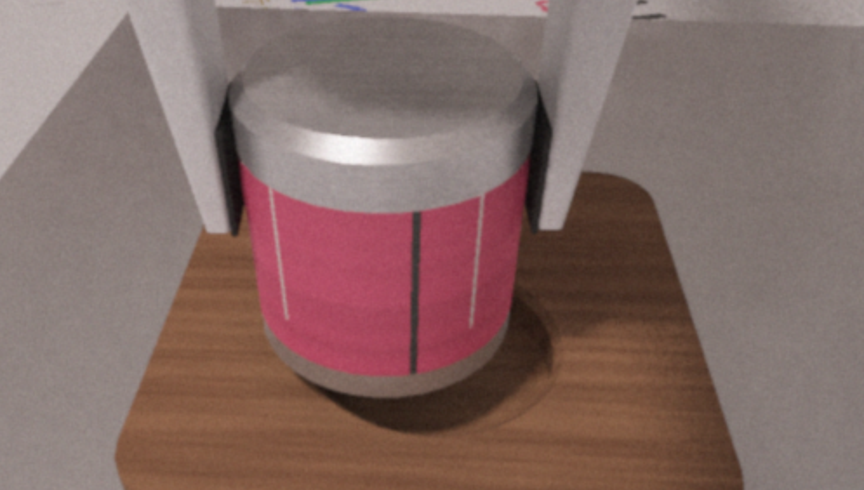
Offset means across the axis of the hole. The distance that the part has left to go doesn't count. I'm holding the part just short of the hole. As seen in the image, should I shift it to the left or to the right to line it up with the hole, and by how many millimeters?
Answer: To the right, 7.9 mm

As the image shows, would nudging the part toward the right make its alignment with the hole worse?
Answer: No

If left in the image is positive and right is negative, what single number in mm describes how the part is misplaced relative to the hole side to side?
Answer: +7.9 mm
